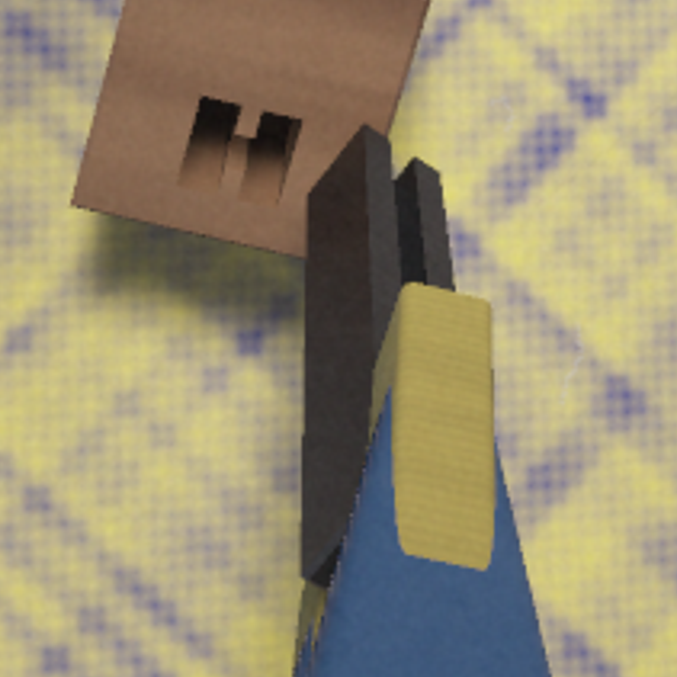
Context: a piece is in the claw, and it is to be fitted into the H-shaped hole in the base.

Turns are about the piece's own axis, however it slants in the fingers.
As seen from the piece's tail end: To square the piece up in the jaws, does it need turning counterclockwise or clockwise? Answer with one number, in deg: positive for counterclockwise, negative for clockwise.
21
